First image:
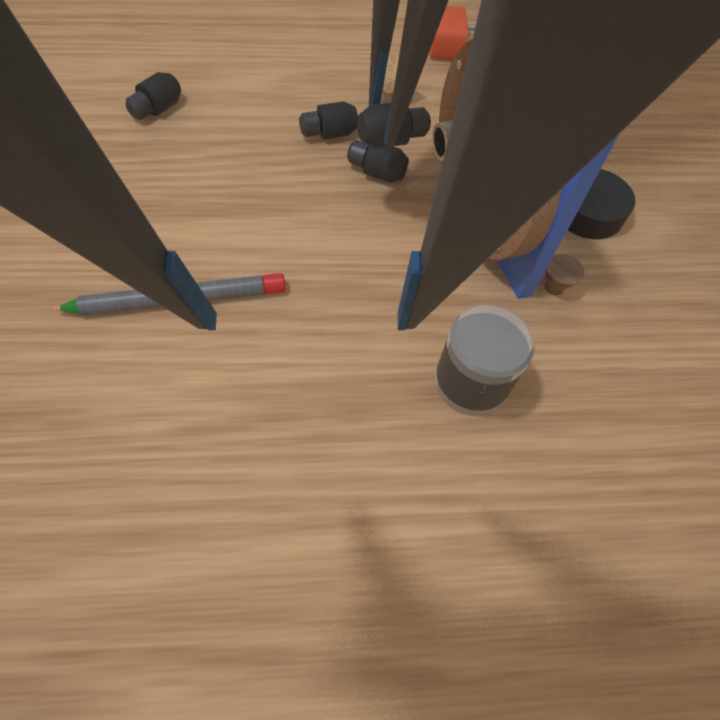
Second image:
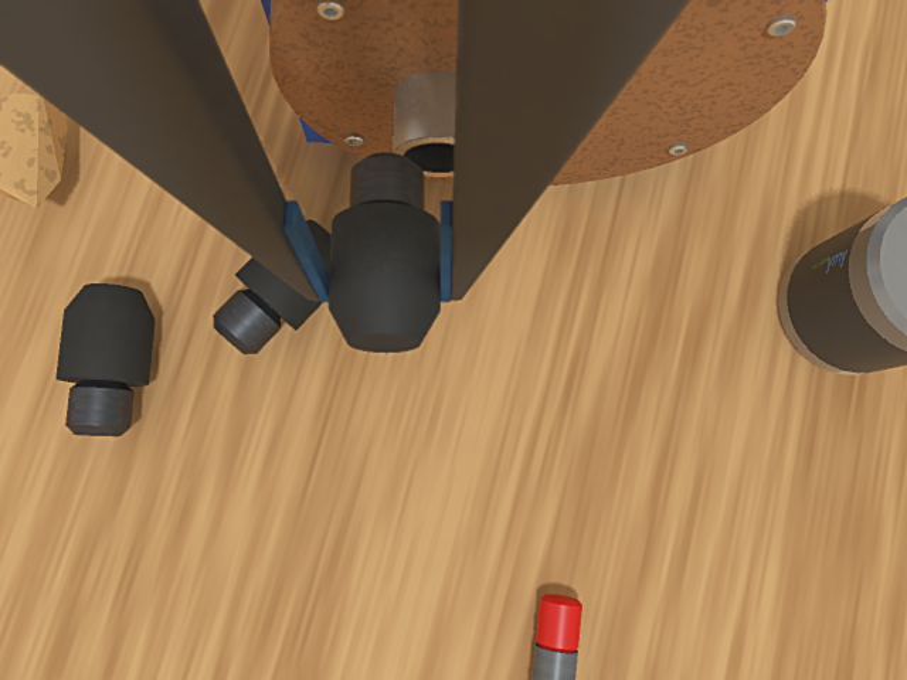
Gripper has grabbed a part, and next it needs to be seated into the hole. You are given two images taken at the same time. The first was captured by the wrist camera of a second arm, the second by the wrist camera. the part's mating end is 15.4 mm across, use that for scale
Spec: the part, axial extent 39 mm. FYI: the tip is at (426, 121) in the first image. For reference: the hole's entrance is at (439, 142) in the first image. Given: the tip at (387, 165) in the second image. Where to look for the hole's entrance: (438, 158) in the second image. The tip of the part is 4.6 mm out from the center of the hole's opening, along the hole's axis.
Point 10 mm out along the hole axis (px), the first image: (423, 145)
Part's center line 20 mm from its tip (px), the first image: (393, 124)
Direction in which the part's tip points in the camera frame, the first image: [0.94, -0.20, 0.28]
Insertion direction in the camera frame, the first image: [0.95, -0.24, 0.19]
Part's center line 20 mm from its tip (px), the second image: (385, 254)
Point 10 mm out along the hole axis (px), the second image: (438, 201)
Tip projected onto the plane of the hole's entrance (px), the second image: (388, 144)
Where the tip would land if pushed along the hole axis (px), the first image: (434, 120)

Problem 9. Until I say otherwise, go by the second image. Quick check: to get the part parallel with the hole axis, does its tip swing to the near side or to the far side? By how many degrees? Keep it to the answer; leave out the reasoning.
5 deg to the near side

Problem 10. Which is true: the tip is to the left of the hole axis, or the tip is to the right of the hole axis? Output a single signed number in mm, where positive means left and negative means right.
11.0

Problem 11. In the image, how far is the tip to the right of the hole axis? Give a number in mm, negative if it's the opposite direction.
-11.0

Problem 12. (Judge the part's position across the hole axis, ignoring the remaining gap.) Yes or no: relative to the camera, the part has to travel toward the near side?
No
